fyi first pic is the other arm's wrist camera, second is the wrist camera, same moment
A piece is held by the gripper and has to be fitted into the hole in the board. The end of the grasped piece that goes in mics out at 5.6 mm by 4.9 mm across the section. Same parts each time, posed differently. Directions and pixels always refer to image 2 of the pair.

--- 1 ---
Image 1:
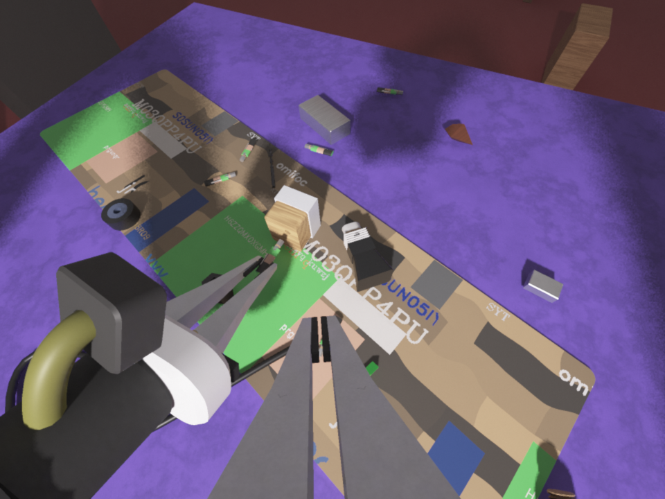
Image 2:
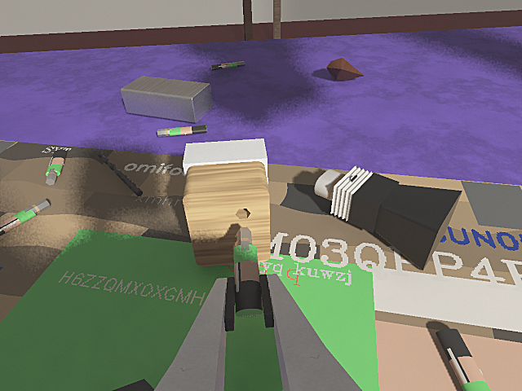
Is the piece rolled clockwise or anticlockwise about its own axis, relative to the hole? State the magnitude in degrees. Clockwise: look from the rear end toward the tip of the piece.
0°
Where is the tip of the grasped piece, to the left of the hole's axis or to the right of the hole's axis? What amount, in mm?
0 mm
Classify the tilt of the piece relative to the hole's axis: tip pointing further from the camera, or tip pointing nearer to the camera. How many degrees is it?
0°
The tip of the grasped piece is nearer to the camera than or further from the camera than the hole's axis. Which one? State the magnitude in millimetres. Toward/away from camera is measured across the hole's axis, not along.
0 mm
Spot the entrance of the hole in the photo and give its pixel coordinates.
(242, 213)
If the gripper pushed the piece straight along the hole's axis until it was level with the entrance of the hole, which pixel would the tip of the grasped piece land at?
(242, 213)

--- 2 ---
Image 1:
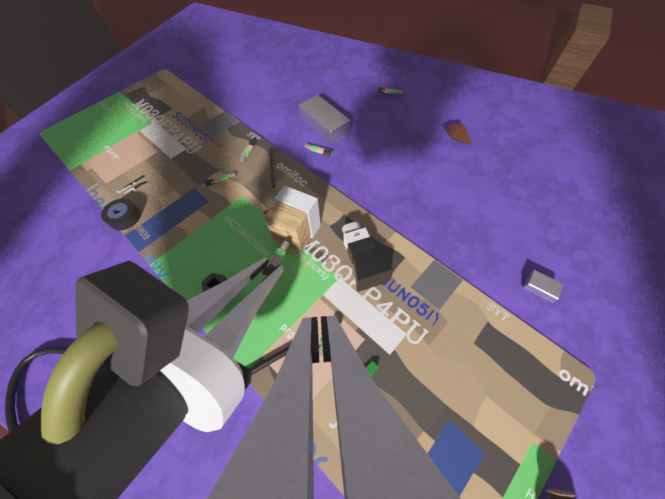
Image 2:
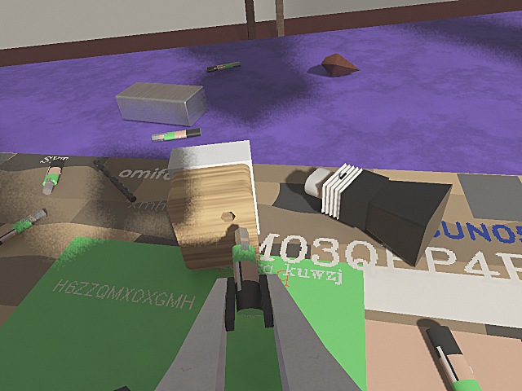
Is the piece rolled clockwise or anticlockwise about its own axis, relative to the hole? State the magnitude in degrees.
18° clockwise
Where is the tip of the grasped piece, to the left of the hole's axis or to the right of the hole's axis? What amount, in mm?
5 mm right
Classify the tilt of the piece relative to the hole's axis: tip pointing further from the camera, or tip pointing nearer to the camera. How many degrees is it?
0°
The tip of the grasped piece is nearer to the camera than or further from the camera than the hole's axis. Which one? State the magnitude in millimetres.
1 mm nearer
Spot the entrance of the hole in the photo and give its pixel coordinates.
(228, 216)
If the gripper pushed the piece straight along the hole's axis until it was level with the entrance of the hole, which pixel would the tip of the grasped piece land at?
(240, 214)
